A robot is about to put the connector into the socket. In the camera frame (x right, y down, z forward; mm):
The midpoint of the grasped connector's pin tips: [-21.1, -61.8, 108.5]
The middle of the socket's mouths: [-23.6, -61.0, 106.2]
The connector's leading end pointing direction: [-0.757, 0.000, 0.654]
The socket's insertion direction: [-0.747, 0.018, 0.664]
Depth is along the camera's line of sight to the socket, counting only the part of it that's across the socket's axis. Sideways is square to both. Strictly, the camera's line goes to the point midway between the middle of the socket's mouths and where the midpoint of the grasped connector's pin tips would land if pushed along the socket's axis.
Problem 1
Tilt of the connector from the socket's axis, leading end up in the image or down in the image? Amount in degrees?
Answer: up, 1 deg
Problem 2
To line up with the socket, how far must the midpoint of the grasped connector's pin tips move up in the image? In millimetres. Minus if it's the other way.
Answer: +1.8
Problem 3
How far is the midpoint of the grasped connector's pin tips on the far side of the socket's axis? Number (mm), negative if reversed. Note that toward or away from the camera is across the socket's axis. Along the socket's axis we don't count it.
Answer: +3.0
